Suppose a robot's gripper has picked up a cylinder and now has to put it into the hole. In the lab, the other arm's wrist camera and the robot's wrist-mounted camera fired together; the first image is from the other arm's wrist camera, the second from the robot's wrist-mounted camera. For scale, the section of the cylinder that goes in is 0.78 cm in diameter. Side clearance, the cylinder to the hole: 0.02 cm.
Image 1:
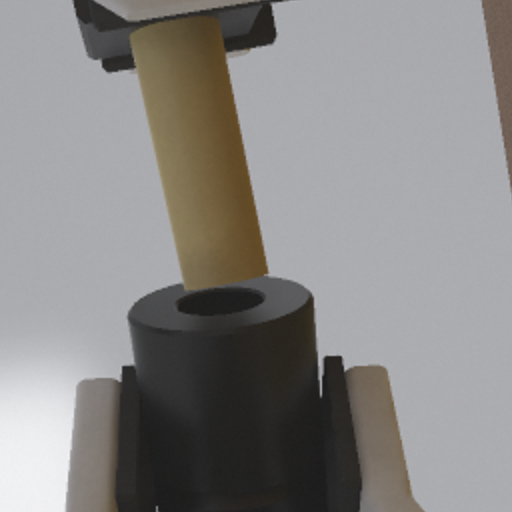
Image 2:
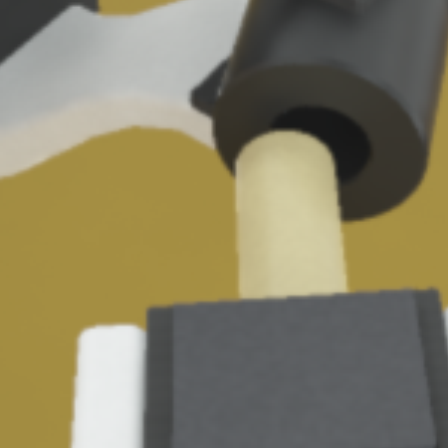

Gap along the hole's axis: 2.4 mm
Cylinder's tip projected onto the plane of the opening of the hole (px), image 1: (229, 307)
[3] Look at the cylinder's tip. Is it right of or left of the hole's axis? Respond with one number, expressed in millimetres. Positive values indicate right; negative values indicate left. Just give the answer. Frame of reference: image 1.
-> 0.8
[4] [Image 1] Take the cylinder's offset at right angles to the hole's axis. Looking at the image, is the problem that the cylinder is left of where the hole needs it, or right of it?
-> It's right of it.
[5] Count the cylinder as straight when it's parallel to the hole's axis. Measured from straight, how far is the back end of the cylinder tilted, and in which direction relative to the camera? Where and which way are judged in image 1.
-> 13°, away from the camera
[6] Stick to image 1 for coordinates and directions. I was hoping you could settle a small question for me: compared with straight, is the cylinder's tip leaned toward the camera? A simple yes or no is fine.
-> Yes
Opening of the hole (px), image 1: (220, 300)
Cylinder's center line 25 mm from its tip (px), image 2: (301, 406)
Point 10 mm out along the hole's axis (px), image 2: (296, 237)
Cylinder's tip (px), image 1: (226, 281)
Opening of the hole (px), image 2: (319, 147)
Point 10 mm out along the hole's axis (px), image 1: (208, 193)
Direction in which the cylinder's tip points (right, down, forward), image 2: [-0.11, -0.75, 0.65]
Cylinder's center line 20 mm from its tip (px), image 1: (178, 51)
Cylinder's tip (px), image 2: (284, 171)
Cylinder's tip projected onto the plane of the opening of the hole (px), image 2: (290, 150)
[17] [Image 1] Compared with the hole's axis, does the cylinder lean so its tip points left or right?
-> Right
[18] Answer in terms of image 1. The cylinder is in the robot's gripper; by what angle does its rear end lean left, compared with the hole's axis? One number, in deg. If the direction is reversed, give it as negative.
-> 6
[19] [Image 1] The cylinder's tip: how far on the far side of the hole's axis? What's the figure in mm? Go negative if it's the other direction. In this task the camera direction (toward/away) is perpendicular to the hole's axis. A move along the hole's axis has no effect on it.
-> -2.3
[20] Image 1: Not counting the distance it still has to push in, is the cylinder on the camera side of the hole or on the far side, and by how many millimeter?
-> On the camera side, 2.3 mm.
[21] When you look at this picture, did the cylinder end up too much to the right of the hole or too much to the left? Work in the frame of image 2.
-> left
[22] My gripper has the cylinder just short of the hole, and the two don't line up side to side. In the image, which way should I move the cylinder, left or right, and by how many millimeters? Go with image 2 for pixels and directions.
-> Right, 2.2 mm
